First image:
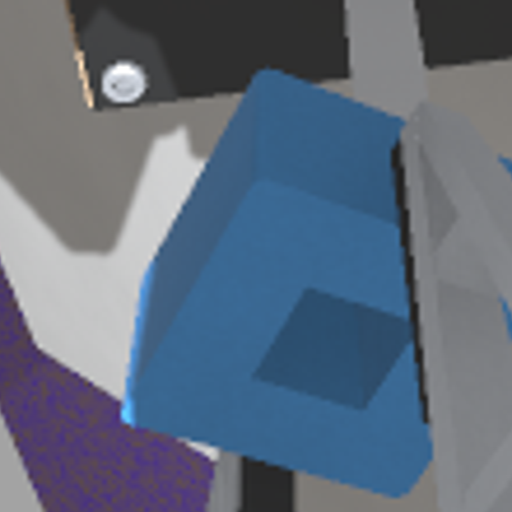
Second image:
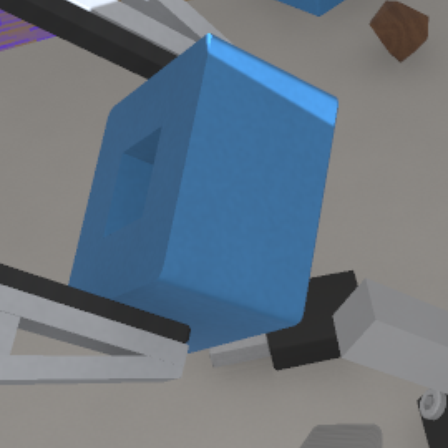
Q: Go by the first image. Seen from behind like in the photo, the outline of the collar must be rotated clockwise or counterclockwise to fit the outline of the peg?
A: counterclockwise
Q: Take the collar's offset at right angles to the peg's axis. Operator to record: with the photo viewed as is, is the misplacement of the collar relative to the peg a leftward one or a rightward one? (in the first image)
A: Leftward
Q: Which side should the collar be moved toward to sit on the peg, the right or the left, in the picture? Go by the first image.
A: right
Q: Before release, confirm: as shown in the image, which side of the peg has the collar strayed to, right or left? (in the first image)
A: Left
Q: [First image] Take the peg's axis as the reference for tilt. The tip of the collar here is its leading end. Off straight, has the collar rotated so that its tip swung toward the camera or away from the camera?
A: Away from the camera
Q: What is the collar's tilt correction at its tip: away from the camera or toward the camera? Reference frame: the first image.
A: The tip needs 2° toward the camera.
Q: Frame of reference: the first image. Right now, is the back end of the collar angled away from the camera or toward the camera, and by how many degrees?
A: Toward the camera, 2 degrees
